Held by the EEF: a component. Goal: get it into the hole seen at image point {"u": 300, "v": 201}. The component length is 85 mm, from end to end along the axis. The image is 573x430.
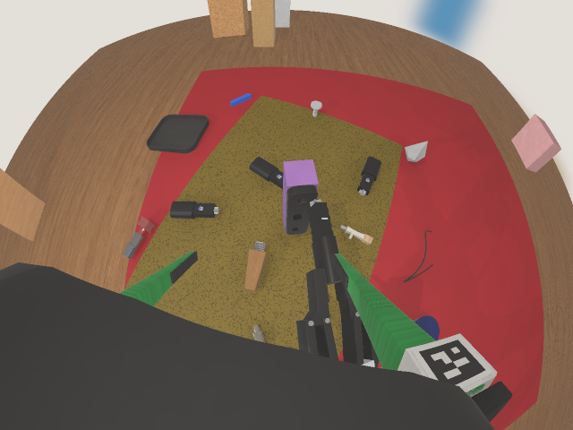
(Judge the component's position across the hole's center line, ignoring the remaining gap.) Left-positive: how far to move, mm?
16.0 mm

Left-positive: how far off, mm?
-16.0 mm

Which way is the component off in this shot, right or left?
It's off to the right.
